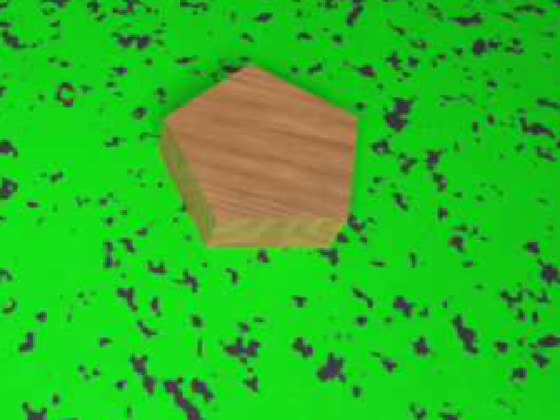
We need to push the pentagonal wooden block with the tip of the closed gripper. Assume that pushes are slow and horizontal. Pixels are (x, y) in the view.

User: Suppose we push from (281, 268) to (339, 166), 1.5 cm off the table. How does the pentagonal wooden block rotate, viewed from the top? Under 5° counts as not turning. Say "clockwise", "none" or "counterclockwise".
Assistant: counterclockwise
